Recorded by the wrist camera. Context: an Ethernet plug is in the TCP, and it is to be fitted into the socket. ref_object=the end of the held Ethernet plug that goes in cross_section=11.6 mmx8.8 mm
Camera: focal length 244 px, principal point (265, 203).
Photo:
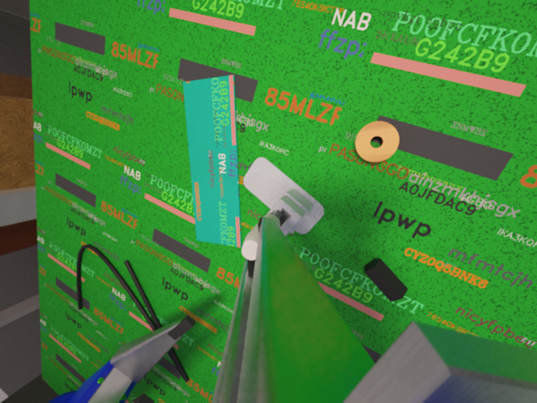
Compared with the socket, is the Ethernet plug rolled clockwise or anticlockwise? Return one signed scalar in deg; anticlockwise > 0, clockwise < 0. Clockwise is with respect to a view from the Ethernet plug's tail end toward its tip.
13
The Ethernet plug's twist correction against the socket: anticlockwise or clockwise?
The twist correction is clockwise.
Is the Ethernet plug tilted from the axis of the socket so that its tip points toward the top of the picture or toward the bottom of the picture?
up
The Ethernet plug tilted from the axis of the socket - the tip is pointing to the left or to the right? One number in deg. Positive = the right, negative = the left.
-6
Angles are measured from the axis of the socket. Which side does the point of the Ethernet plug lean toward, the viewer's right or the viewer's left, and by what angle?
The viewer's left, 6°
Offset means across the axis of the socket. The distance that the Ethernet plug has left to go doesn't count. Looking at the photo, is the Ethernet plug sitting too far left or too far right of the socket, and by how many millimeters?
Too far left, 2.8 mm
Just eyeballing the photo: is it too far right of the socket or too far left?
It's too far left.
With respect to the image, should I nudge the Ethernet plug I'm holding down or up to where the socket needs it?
down
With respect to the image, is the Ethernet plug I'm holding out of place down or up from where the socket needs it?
up
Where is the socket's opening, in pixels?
(281, 218)
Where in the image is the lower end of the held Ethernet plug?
(275, 218)
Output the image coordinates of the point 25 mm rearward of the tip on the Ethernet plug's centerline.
(265, 230)
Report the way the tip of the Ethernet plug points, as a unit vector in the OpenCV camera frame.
[0.29, -0.28, 0.92]
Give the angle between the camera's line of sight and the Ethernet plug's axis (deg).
25
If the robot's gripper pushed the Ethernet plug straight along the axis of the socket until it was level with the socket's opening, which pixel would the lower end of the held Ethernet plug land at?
(278, 215)
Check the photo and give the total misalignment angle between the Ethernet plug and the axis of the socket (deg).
6
